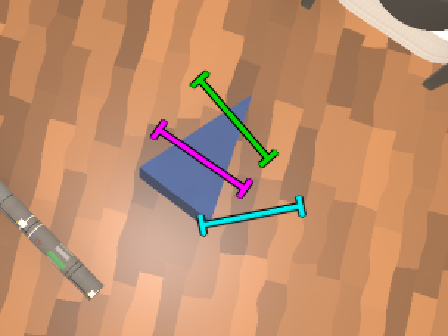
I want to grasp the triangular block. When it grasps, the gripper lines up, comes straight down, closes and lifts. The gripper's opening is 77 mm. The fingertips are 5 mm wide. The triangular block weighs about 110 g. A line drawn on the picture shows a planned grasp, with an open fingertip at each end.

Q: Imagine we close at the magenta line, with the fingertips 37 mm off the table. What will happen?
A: It's held firmly, and lifts cleanly.
